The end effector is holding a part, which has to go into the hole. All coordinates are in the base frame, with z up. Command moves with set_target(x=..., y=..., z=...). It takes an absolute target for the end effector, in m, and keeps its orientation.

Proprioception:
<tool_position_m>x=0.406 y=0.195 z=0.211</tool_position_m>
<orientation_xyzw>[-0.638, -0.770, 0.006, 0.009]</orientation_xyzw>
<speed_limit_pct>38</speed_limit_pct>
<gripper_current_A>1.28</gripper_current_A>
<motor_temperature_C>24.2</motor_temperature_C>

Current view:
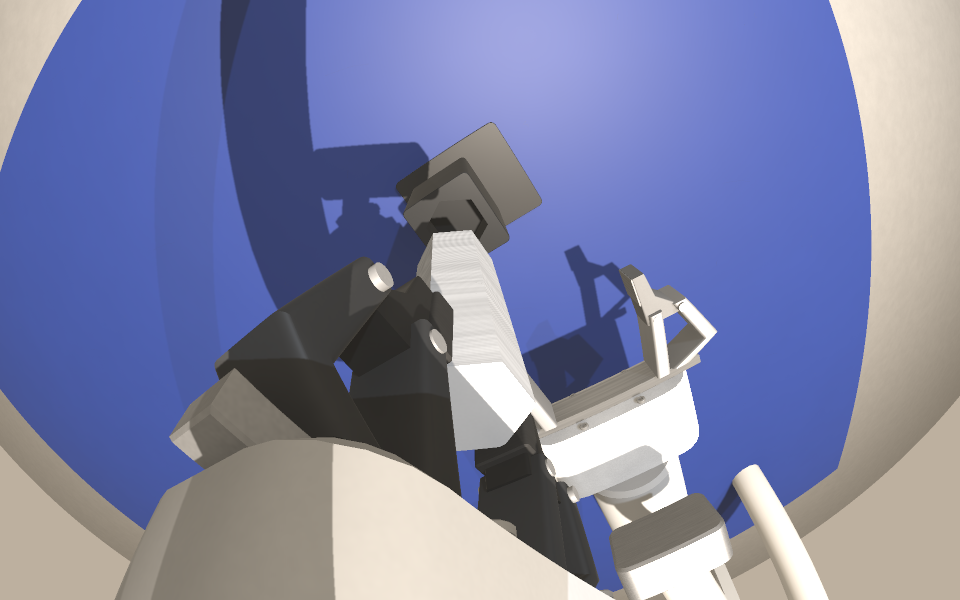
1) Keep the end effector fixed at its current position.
set_target(x=0.406, y=0.195, z=0.211)
